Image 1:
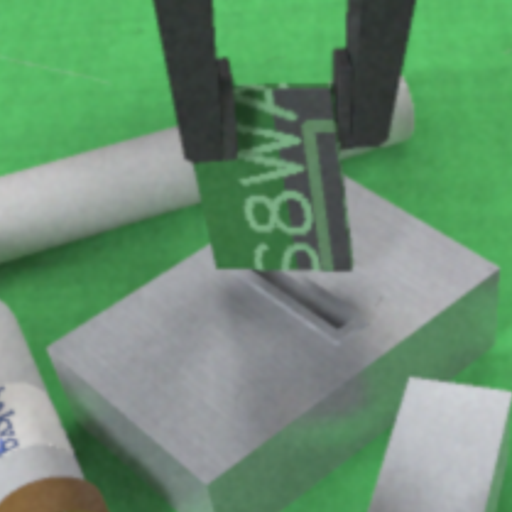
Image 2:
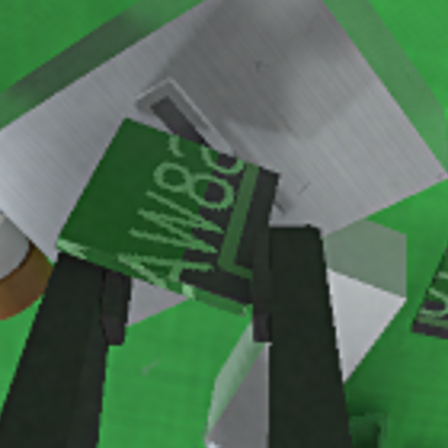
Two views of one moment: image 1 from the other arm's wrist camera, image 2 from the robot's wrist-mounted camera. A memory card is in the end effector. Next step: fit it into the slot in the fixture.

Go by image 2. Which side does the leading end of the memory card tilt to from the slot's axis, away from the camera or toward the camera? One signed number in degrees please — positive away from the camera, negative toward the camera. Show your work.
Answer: If it were straight, the memory card would be seen about 37° from end-on
It's seen about 30° from end-on
Its back end leans 37 - 30 = 7° toward the camera, so its leading end points away from the camera
Final answer: 7
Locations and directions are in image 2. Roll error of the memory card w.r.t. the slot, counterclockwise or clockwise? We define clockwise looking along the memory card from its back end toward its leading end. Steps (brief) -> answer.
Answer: Across its leading end, its midline runs from [123, 122] to [278, 179]
Matched to the slot, that would run from [151, 86] to [247, 211]
So it's rolled about 36° counterclockwise
Final answer: Counterclockwise
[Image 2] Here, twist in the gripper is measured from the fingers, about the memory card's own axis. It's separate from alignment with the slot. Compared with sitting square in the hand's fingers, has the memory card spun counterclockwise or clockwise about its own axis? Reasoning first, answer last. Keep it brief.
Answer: Across its leading end, its midline runs from [123, 122] to [278, 179]
Square in the fingers, that would run from [121, 149] to [282, 152]
So it's rolled about 22° clockwise
Final answer: Clockwise
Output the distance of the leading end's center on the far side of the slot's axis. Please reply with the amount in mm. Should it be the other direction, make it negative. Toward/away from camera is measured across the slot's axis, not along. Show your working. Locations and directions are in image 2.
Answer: Image 2: leading end at [200, 150], slot at [211, 162]
Image 1: leading end at [284, 267], slot at [294, 289]
Let g be the gap along the axis, d the offset away from image 2's camera, and s the offset to the right in image 2
s ≈ -2.0 mm
In image 2 it looks -1.3 mm out along the axis: 0.61 g + 0.79 d + 0.01 s = -1.3
In image 1 it looks 3.9 mm out along the axis: 0.75 g - 0.64 d - 0.15 s = 3.9
Solving: g = 2.1 mm, d = -3.2 mm
Final answer: -3.2
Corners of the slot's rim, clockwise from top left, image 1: [238, 261], [254, 251], [353, 319], [337, 330]
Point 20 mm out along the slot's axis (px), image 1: [280, 192]
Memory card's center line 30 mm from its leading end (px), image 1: [255, 99]
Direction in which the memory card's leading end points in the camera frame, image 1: [0.10, 0.70, 0.71]
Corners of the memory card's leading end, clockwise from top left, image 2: [125, 116], [280, 173], [275, 184], [121, 128]
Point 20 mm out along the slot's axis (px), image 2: [188, 251]
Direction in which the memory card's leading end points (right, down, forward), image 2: [0.08, -0.47, 0.88]
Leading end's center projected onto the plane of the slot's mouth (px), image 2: [202, 142]
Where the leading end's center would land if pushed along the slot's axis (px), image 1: [285, 276]
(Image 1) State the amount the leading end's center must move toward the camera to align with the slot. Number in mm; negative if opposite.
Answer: 3.5
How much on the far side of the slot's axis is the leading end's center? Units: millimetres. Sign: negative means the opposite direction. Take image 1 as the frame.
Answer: 3.5
